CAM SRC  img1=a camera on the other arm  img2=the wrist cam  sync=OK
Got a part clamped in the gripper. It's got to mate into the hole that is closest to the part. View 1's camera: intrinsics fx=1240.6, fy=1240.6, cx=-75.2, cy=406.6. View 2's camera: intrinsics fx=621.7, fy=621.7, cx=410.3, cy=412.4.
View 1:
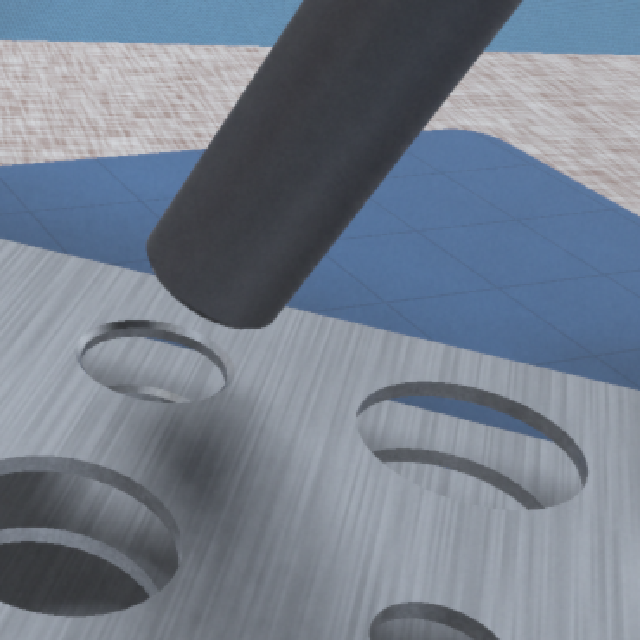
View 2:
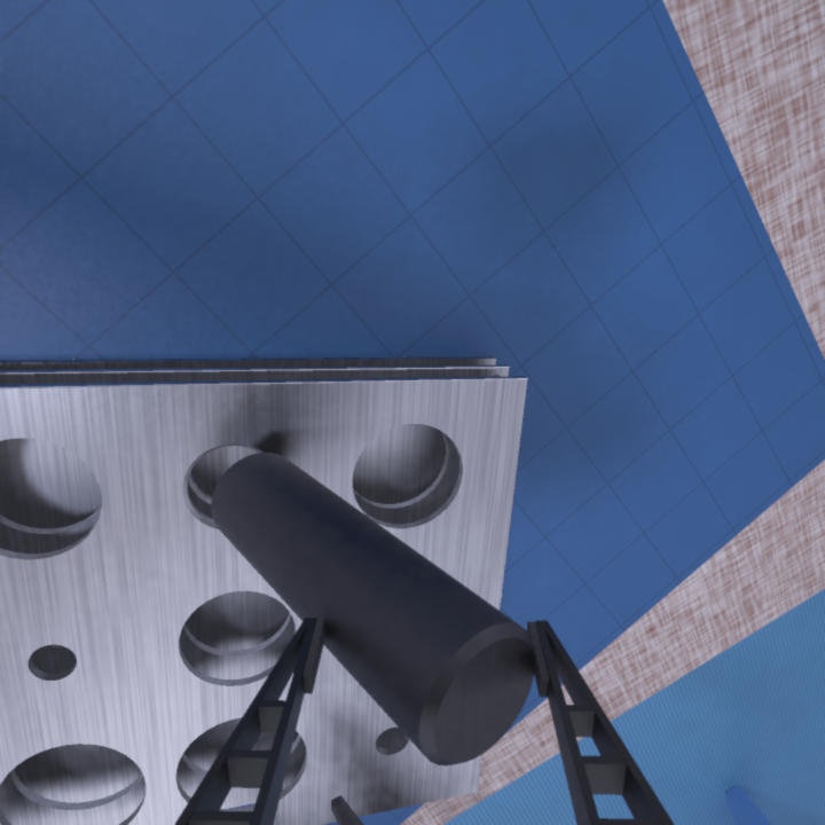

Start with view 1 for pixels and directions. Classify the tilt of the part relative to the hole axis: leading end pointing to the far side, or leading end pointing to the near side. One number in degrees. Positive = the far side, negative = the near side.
3
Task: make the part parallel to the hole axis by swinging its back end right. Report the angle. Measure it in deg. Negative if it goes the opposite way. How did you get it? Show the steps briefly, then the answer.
Leading end at (206, 283)
50 mm back along its center line: (351, 81)
If it were straight, that would be at (253, 46)
The difference has a component of 102.7 px right
At about 5.58 px/mm, that's 102.7 / 5.58 = 18.4 mm
Its back end leans asin(18.4 / 50) = 22° that way, so its leading end points left
So: -22
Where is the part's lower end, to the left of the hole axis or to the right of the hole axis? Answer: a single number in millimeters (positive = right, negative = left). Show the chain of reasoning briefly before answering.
Leading end at (206, 283), hole at (154, 359)
Gap along the axis ≈ 17.7 mm
Pushed straight in, it lands at (192, 356)
Its miss has a component of 36.9 px right
Scale that way ≈ 4.72 px/mm
Offset = 36.9 / 4.72 = 7.8 mm
So: 7.8
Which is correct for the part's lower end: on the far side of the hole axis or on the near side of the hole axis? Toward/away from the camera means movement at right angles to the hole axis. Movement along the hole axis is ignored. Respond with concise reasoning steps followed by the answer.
View 1: leading end at (206, 283), hole at (154, 359)
View 2: leading end at (255, 495), hole at (233, 488)
Let g be the gap along the axis, d the offset away from view 1's camera, and s the offset to the right in view 1
s ≈ 7.8 mm
In view 1 it looks 17.2 mm out along the axis: 0.86 g + 0.51 d - 0.01 s = 17.2
In view 2 it looks 2.6 mm out along the axis: 0.43 g - 0.89 d - 0.17 s = 2.6
Solving: g = 17.6 mm, d = 4.1 mm
So: Far side
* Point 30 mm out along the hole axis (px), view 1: (177, 232)
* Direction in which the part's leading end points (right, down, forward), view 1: [-0.39, 0.68, 0.62]
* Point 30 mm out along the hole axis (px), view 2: (233, 529)
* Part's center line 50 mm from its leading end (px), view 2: (332, 563)
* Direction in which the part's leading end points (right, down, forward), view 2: [-0.60, -0.27, 0.75]
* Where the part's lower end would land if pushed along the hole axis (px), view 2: (253, 473)
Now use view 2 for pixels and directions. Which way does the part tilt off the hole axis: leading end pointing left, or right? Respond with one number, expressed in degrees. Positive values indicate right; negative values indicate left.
-22
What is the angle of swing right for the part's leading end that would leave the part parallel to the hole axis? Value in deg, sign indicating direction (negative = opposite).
22
